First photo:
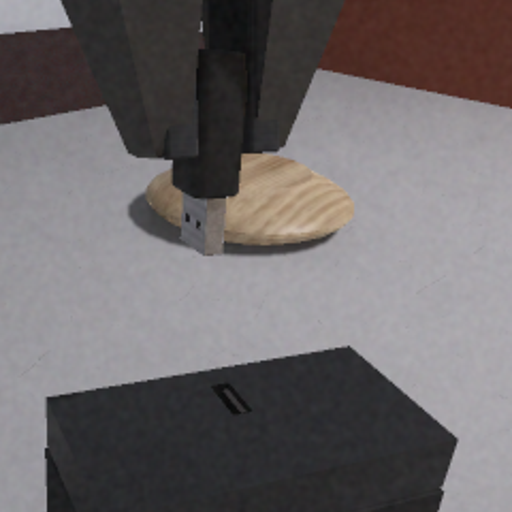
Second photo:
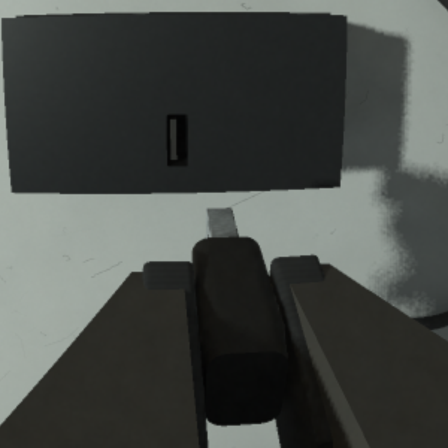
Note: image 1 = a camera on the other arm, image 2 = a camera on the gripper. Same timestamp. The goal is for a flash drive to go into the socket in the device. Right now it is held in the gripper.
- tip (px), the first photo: (201, 247)
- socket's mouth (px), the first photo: (231, 398)
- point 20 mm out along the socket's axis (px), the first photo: (240, 320)
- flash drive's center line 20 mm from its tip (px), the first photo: (206, 149)
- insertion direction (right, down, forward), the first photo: [-0.04, 0.84, 0.54]
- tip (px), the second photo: (218, 237)
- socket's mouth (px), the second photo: (177, 140)
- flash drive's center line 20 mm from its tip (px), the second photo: (230, 304)
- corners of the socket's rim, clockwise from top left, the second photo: (166, 114), (188, 114), (188, 166), (167, 166)
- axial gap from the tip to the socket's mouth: 34 mm
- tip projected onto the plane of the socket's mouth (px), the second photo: (203, 179)
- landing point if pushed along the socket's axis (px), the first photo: (189, 380)
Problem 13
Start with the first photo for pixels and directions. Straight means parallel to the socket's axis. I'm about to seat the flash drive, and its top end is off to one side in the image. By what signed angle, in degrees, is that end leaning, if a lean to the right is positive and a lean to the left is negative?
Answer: -2°
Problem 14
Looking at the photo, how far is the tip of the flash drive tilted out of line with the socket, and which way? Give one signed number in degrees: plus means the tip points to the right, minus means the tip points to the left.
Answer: 2°
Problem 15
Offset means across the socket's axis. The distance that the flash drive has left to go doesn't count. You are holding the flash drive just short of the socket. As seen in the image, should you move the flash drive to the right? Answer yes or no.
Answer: Yes
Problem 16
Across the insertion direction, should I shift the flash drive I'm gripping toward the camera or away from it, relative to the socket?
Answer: I should shift it toward the camera.
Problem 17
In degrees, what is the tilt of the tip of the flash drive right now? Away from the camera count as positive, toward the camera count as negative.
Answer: -5°
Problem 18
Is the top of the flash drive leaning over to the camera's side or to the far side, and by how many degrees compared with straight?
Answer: To the far side, 5 degrees.
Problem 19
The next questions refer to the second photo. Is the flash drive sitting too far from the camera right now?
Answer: Yes
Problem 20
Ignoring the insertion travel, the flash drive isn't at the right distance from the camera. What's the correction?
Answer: Bring it closer to the camera.
